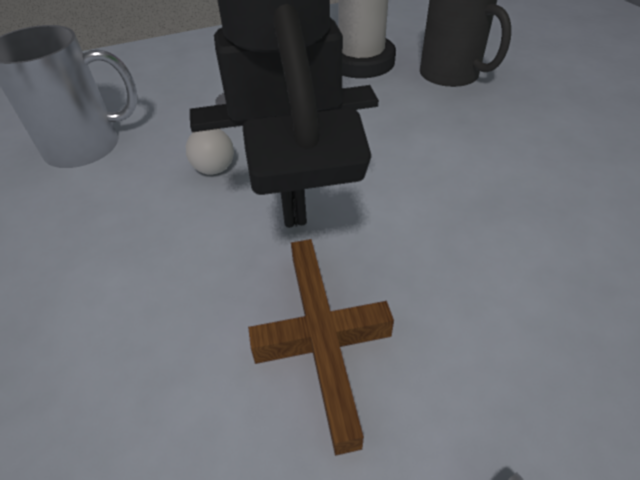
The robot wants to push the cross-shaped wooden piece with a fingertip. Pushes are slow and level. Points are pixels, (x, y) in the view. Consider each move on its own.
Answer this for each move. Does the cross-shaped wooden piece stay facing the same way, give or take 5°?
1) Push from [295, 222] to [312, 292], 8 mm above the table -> Yes.
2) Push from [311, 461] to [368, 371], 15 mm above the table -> No.
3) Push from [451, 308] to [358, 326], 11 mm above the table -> Yes.
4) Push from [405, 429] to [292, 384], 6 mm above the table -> No.
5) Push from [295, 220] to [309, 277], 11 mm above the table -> Yes.
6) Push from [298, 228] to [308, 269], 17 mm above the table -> Yes.
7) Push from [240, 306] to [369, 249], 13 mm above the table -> No.
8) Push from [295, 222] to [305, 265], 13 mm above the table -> Yes.
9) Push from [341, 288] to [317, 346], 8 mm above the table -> Yes.
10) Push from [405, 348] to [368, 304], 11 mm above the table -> No.
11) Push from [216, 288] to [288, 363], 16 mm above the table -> No.
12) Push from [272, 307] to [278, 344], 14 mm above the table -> No.
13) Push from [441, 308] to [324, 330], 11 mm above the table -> Yes.
